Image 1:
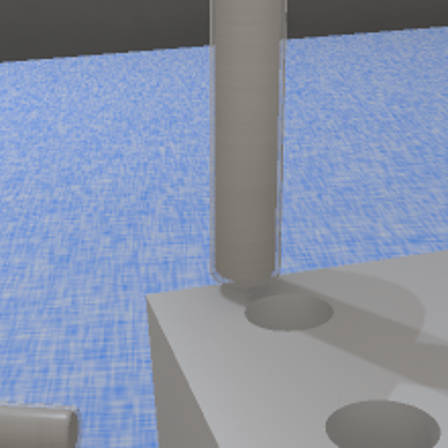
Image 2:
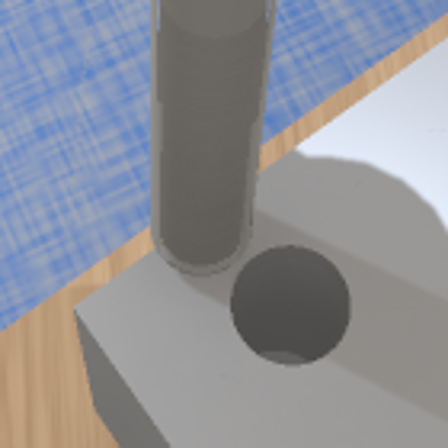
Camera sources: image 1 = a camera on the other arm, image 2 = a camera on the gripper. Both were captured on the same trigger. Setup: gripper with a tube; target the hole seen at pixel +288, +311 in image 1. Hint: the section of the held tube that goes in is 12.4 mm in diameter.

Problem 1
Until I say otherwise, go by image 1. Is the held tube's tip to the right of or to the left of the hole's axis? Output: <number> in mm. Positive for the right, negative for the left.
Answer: -7.3
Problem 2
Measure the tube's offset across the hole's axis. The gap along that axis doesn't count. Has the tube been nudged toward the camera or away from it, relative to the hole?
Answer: Away from it
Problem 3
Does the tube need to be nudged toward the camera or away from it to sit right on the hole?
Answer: Toward it
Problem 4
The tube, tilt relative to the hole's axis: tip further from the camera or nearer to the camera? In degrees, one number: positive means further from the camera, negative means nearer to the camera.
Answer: -4
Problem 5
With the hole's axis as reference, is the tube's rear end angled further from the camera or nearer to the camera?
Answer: Further
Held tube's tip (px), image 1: [244, 276]
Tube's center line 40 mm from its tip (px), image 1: [247, 47]
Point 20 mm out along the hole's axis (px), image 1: [285, 197]
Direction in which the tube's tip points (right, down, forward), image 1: [0.02, 0.95, 0.32]
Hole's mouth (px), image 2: [290, 304]
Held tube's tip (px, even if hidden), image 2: [200, 230]
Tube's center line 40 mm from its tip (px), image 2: [209, 65]
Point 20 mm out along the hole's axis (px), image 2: [298, 246]
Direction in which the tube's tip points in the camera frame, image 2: [-0.03, 0.61, 0.79]
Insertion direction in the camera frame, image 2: [0.00, 0.55, 0.83]
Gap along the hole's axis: 1.6 mm
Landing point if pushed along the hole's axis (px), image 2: [200, 235]
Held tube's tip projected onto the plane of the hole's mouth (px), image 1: [245, 284]
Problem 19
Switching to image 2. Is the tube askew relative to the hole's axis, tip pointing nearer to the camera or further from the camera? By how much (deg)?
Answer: Nearer, 4 degrees
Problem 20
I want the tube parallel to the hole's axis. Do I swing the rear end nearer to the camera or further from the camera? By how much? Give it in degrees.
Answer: Nearer, 4 degrees
